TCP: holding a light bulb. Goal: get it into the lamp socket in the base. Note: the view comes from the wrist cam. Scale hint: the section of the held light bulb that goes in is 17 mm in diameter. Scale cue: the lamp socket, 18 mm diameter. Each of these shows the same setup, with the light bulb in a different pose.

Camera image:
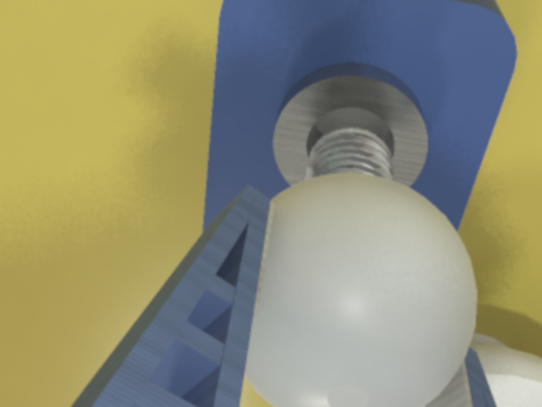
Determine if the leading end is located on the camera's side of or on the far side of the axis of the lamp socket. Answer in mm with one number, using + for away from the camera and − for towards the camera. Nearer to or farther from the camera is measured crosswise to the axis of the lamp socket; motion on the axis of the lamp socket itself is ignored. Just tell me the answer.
0.0
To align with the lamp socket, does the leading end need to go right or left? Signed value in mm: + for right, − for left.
0.0
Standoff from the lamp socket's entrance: 6.2 mm

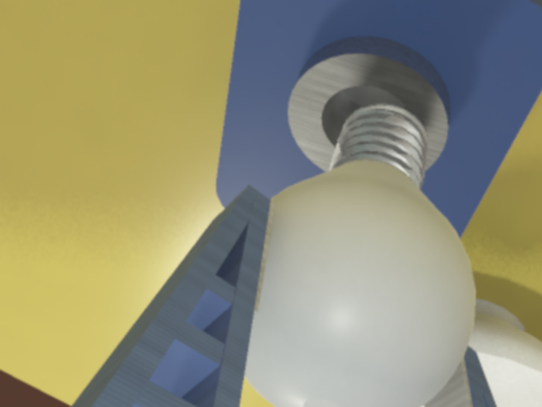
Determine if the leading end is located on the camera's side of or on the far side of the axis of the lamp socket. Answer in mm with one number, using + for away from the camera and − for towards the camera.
-0.9
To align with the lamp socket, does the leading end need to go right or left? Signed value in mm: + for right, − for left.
-4.0
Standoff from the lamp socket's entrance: 3.8 mm
